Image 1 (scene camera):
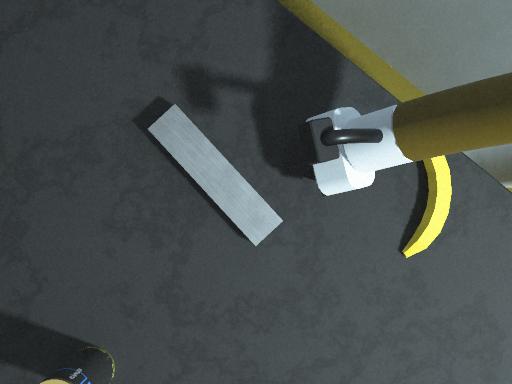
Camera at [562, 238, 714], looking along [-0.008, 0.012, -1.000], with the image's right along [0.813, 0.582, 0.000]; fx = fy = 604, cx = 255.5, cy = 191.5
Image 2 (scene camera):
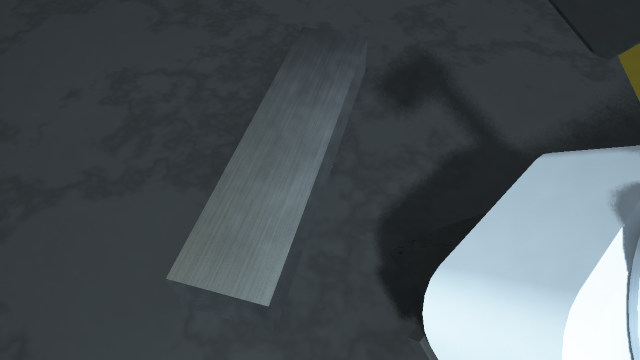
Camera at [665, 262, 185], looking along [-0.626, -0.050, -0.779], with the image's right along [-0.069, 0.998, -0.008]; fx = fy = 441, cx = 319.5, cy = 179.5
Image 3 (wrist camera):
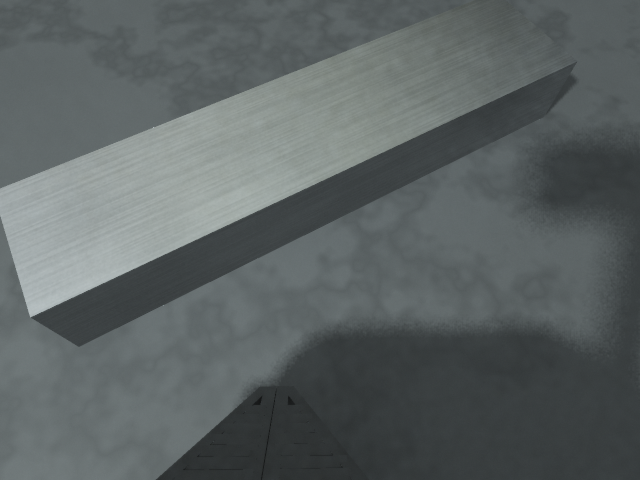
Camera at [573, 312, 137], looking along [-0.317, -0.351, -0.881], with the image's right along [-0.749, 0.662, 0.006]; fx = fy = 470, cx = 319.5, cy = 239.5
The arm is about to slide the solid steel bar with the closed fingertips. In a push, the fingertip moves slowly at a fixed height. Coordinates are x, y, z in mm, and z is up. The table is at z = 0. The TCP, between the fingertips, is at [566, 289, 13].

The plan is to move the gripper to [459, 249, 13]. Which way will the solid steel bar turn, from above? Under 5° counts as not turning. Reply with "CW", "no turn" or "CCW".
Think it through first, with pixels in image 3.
The push goes from [277, 394] to [438, 103].
In image 3, it goes mostly up.
The center of mass is at [312, 148].
The push's line passes right of the center of mass.
Pushing up, right of the center of mass, turns it counterclockwise.
Answer: CCW

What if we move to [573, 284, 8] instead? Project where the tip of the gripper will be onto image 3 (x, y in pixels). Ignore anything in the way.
[246, 402]

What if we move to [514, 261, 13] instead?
[349, 212]

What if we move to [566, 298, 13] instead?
[299, 421]

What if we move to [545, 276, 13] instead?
[304, 308]

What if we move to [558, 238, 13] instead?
[190, 246]
